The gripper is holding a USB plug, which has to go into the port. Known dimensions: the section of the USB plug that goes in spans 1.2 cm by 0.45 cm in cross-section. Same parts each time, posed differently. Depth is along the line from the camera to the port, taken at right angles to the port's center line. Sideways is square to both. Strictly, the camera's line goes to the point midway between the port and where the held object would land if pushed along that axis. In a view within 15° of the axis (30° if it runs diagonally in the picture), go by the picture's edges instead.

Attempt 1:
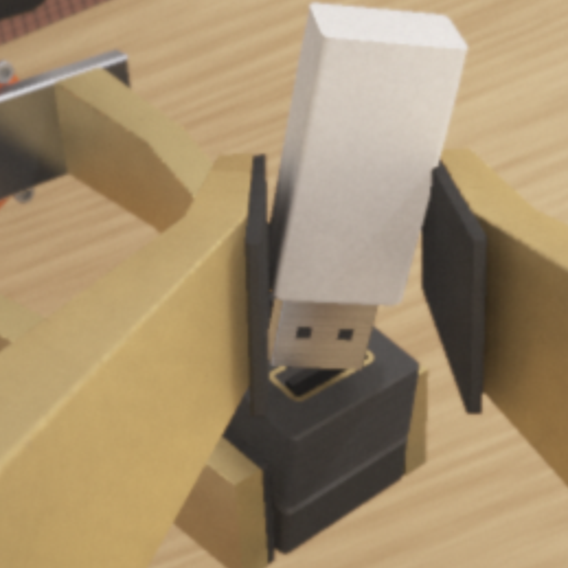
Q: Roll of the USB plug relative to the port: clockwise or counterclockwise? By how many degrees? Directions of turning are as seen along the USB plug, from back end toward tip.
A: 32° clockwise
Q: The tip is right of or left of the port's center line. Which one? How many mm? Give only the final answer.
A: 1.1 mm left
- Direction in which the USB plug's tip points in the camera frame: [-0.14, 0.86, 0.50]
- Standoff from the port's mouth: 3.3 mm

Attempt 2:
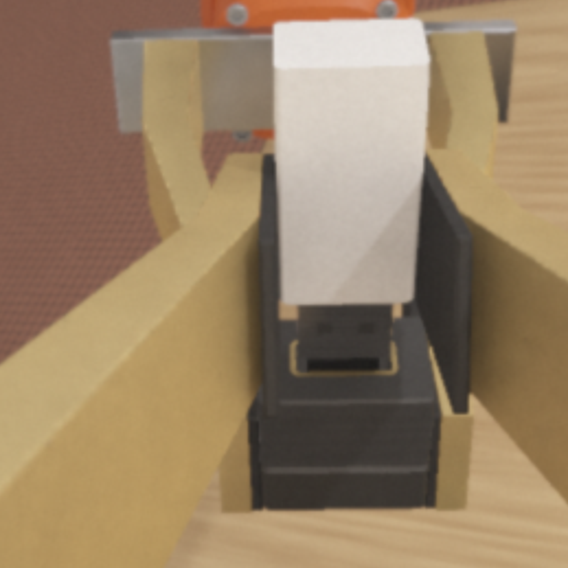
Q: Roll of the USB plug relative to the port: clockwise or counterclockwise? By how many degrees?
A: 0°
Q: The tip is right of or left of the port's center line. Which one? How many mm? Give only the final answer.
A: 0.0 mm
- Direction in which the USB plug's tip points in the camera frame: [0.04, 0.78, 0.62]
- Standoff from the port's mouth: 2.1 mm

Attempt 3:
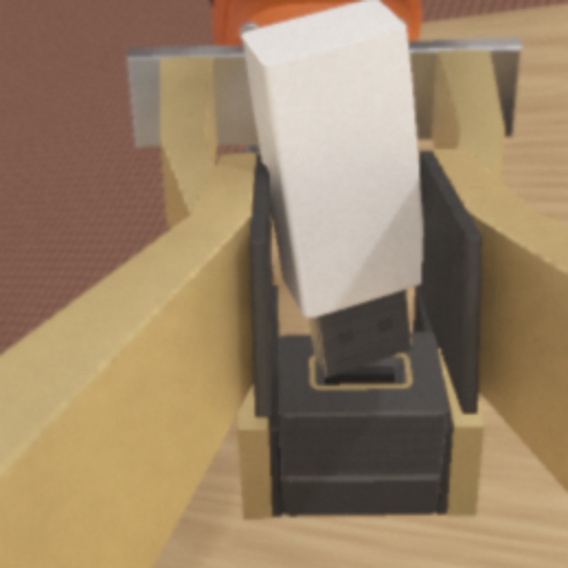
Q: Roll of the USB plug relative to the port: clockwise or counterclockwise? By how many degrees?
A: 17° counterclockwise
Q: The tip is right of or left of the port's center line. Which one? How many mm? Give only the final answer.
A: 0.4 mm right
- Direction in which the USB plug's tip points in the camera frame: [0.15, 0.83, 0.53]
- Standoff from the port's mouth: 9.9 mm

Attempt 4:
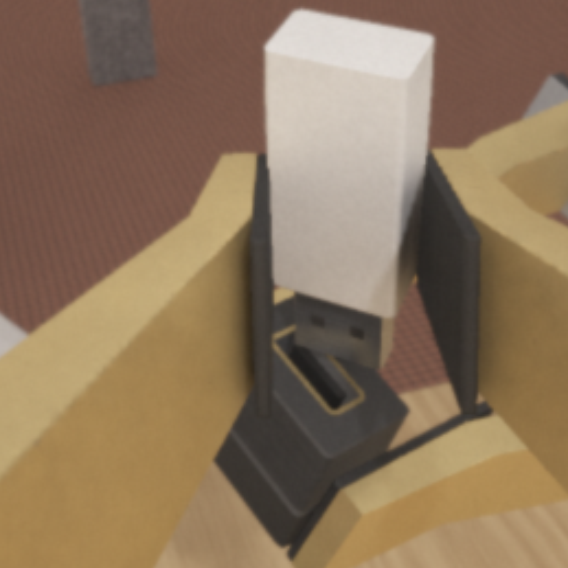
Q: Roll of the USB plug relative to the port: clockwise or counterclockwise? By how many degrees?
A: 27° counterclockwise
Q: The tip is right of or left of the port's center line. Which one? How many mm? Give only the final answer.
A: 1.9 mm right
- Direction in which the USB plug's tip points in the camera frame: [0.04, 0.78, 0.62]
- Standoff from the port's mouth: 2.4 mm

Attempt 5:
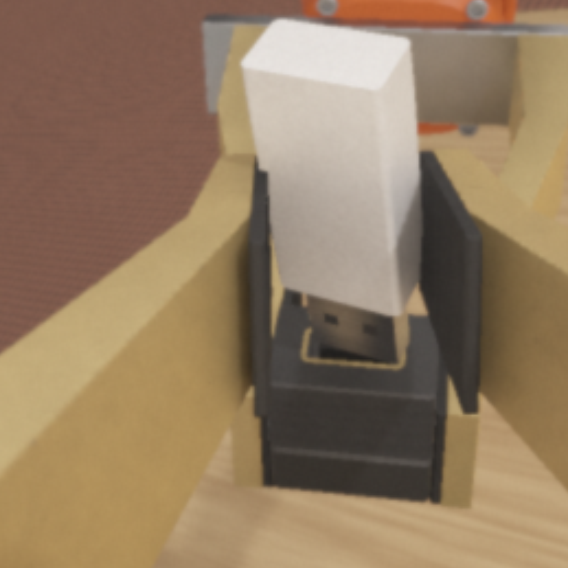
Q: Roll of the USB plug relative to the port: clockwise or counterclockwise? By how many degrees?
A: 18° clockwise
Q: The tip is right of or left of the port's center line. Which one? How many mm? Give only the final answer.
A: 0.9 mm right
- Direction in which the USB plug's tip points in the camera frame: [0.15, 0.75, 0.65]
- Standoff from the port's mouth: 4.5 mm

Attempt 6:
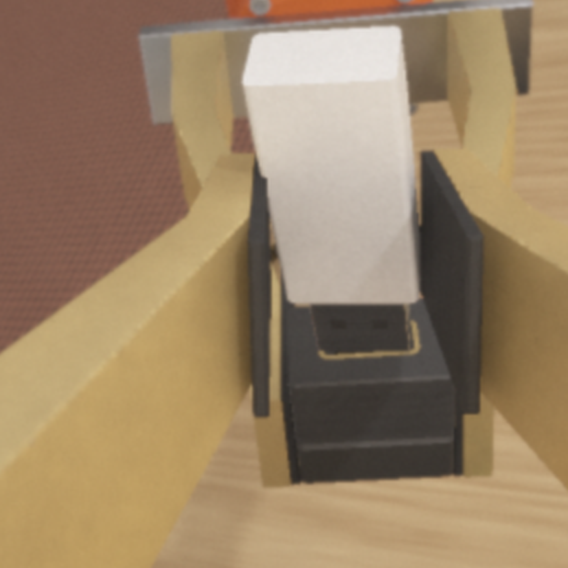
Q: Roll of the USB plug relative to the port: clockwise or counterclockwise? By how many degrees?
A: 8° clockwise
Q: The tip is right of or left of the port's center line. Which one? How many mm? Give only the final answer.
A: 0.4 mm left
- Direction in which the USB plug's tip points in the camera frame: [0.17, 0.73, 0.66]
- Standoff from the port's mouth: 7.5 mm

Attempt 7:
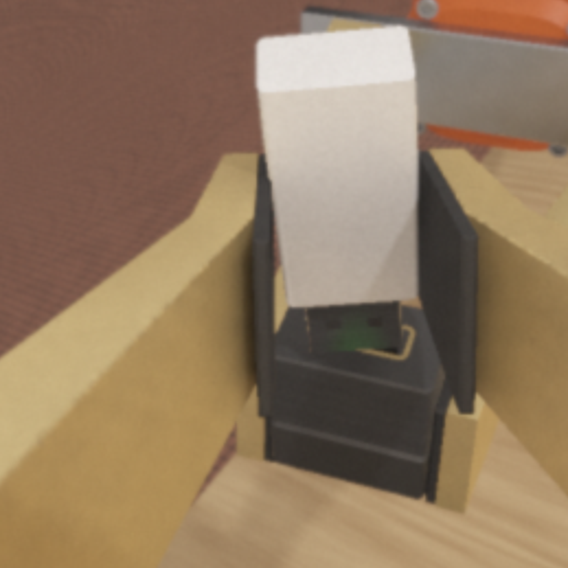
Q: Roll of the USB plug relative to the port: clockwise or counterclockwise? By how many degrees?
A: 19° counterclockwise
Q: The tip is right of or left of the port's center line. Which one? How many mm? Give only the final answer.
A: 0.8 mm left
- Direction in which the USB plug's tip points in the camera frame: [0.11, 0.72, 0.68]
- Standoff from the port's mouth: 3.4 mm

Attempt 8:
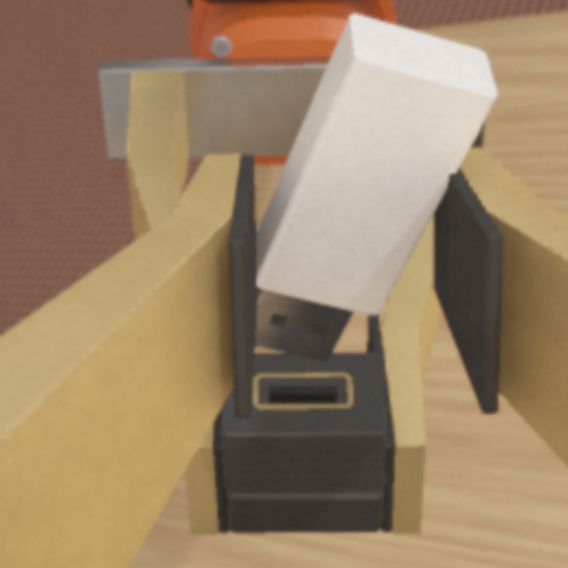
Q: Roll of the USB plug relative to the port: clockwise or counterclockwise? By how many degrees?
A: 0°
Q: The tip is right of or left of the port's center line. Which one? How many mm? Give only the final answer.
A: 2.5 mm left
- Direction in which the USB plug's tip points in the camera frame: [-0.30, 0.74, 0.60]
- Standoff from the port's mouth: 13.7 mm
